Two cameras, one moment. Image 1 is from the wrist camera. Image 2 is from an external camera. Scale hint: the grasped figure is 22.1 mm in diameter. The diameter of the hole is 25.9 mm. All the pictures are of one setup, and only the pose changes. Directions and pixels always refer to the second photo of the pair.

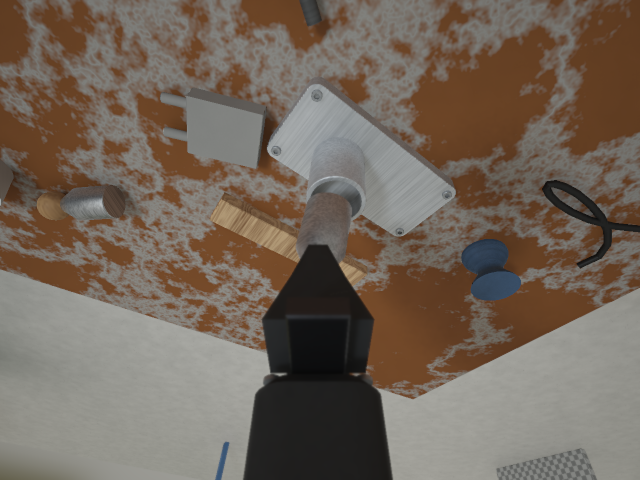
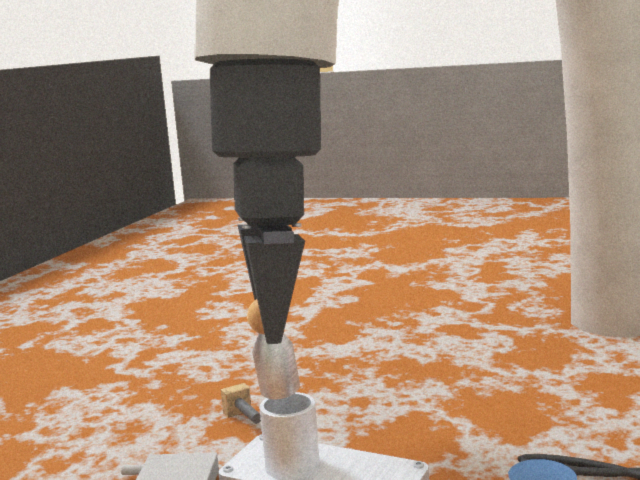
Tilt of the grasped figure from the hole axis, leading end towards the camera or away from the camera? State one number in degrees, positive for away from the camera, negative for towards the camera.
8
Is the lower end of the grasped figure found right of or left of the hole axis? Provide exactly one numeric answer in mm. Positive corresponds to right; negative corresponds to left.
-3.1

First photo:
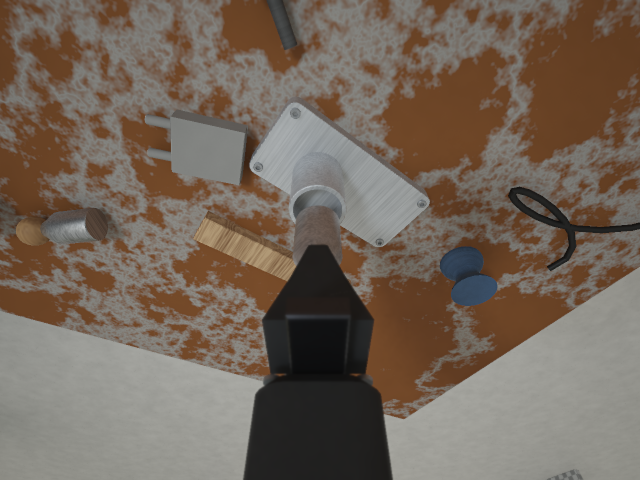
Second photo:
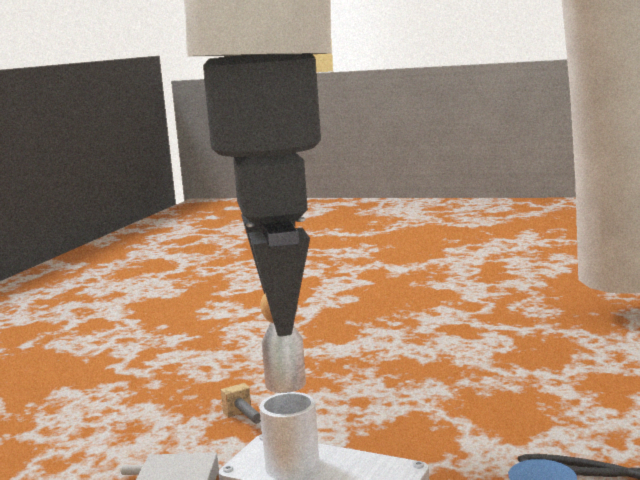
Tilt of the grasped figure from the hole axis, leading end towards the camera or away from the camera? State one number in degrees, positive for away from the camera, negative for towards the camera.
0
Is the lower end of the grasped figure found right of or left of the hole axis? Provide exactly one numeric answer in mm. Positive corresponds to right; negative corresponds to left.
0.0
